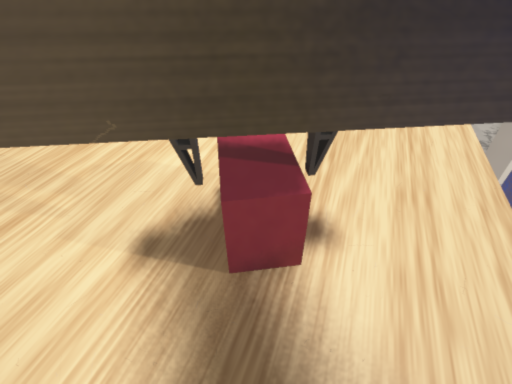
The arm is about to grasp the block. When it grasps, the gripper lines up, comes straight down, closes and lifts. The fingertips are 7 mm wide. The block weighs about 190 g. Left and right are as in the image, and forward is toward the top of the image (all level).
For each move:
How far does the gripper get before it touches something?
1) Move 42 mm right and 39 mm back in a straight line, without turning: About 15 mm
